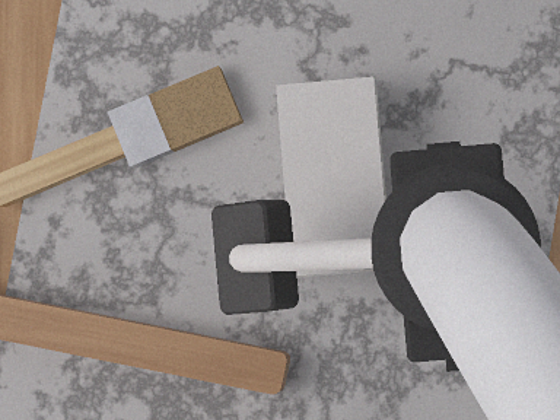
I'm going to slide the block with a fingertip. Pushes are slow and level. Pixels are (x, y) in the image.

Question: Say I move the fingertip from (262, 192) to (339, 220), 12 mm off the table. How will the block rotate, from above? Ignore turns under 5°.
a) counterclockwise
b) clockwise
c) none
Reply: a
